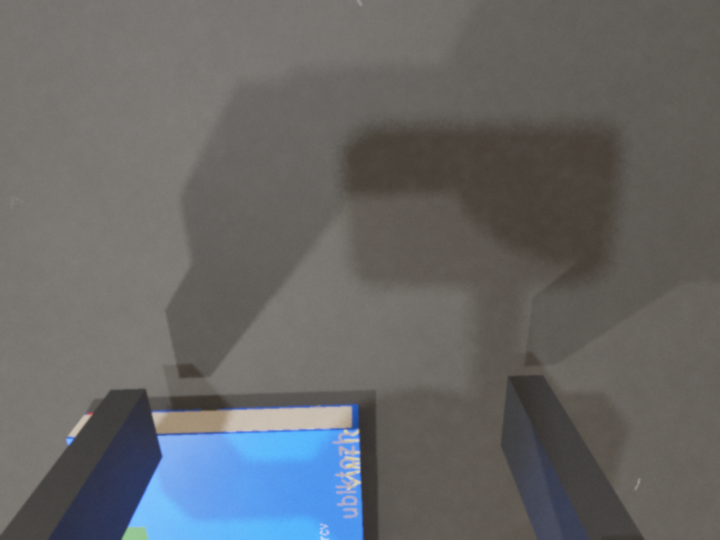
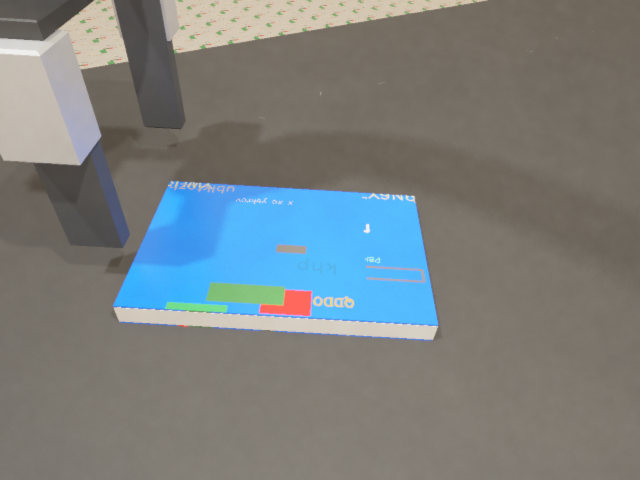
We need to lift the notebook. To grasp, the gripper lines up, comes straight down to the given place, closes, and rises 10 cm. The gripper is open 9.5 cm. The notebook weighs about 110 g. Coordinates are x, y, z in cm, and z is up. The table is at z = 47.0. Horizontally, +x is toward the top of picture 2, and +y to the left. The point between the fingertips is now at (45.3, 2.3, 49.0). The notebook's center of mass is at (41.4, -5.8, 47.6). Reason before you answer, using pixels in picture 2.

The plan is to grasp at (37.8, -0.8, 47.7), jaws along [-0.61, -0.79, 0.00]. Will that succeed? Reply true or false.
Open fingertips: (103, 252) and (247, 362)
Their height above the table: 0.7 cm
Way in: clear.
The fingers overlap it by 0.4 cm from their tips.
They meet a corner or a slope.
That's too steep for friction to hold.
Answer: false
